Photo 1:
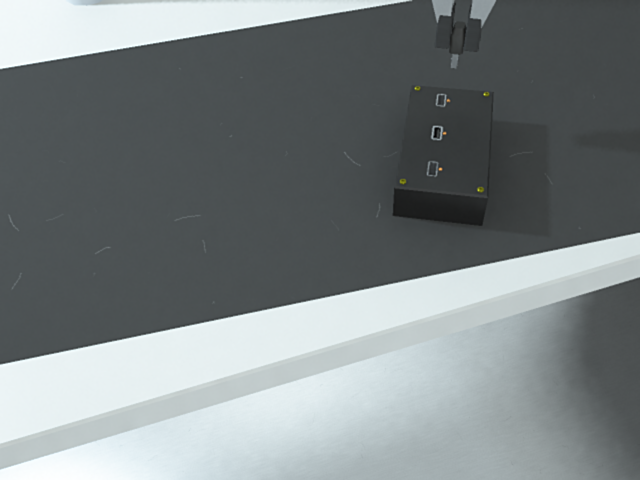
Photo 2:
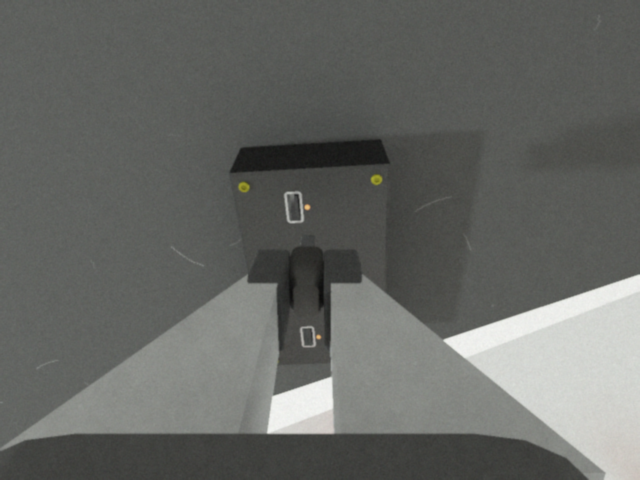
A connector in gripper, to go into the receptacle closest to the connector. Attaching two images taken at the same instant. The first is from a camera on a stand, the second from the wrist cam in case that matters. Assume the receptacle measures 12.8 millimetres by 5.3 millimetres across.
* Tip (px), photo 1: (454, 64)
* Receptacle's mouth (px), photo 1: (441, 100)
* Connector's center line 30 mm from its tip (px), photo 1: (459, 26)
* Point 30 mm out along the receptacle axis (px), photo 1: (444, 68)
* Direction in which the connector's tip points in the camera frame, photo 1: [0.01, 0.72, 0.69]
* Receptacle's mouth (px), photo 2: (294, 207)
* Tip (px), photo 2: (308, 250)
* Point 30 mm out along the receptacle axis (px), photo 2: (289, 247)
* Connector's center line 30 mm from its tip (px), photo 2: (306, 299)
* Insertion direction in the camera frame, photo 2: [0.00, -0.54, 0.84]
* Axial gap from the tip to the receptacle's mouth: 33.7 mm
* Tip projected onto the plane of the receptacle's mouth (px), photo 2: (310, 205)
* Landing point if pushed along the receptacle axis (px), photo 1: (449, 100)

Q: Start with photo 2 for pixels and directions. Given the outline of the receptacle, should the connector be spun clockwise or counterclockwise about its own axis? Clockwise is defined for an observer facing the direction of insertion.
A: Counterclockwise

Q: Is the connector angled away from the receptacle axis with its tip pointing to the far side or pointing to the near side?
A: Far side

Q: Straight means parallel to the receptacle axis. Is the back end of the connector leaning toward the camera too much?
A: Yes

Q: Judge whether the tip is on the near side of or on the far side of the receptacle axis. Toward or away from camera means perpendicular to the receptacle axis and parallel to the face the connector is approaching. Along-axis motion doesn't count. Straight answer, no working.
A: Near side

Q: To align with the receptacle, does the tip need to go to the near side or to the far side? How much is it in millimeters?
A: Far side, 1.8 mm

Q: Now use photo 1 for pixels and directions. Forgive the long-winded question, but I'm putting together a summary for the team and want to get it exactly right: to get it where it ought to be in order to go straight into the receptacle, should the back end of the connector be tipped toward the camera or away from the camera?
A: Toward

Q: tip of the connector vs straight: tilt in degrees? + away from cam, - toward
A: -7°

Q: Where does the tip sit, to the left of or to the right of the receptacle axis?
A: Right
